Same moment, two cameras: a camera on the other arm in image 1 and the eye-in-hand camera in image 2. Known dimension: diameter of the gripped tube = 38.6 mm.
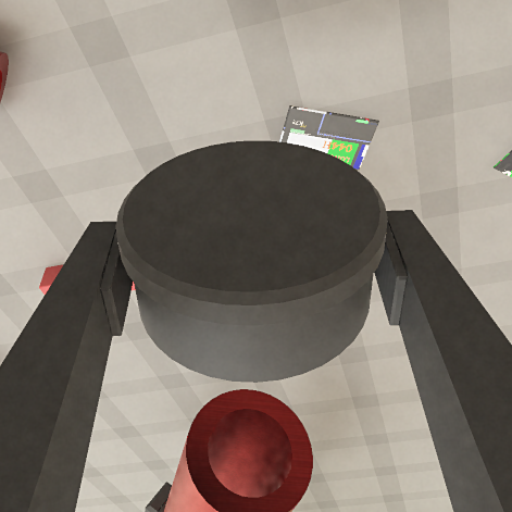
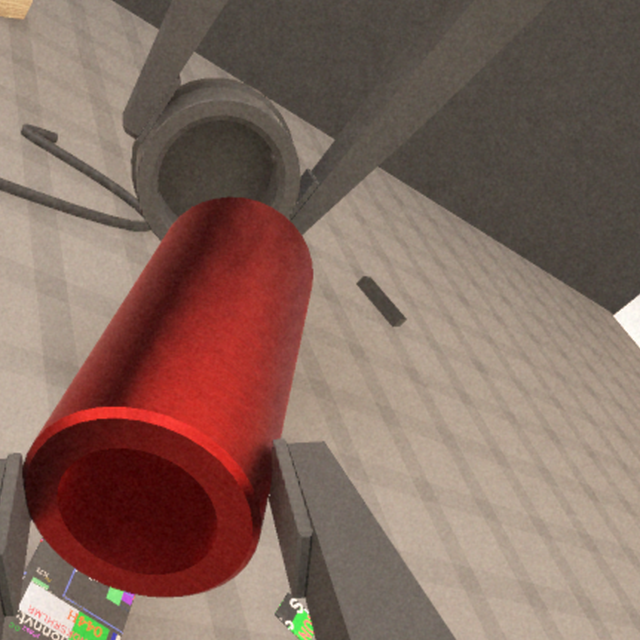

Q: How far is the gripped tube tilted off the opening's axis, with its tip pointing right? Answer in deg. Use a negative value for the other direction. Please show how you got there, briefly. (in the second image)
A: Tip at (234, 273)
50 mm back along its center line: (191, 379)
If it were straight, that would be at (265, 381)
The difference has a component of 70.6 px left
At about 5.14 px/mm, that's 70.6 / 5.14 = 13.7 mm
Its back end leans asin(13.7 / 50) = 16° that way, so its tip points right
Final answer: 16
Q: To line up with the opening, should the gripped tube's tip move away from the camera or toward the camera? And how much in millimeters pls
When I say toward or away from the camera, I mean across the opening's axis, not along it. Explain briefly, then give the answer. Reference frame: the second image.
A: The second image: tip at (234, 273), opening at (218, 185)
The first image: tip at (250, 450), opening at (254, 287)
Let g be the gap along the axis, d the offset away from the second image's camera, and s the offset to the right in the second image
s ≈ -3.2 mm
In the second image it looks 21.0 mm out along the axis: 0.33 g + 0.94 d + 0.02 s = 21.0
In the first image it looks 47.8 mm out along the axis: 0.72 g - 0.41 d + 0.56 s = 47.8
Solving: g = 68.0 mm, d = -1.5 mm
Final answer: away, 1.5 mm
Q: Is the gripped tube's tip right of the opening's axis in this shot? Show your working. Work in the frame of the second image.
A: Tip at (234, 273), opening at (218, 185)
Gap along the axis ≈ 67.8 mm
Pushed straight in, it lands at (208, 185)
Its miss has a component of 10.1 px left
Scale that way ≈ 3.17 px/mm
Offset = 10.1 / 3.17 = 3.2 mm
Final answer: no
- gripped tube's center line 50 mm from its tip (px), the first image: (222, 506)
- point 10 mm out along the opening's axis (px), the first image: (255, 318)
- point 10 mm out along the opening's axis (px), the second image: (222, 196)
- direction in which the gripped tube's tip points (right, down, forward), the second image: [0.22, -0.56, 0.80]
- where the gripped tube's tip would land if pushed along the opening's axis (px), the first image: (241, 282)
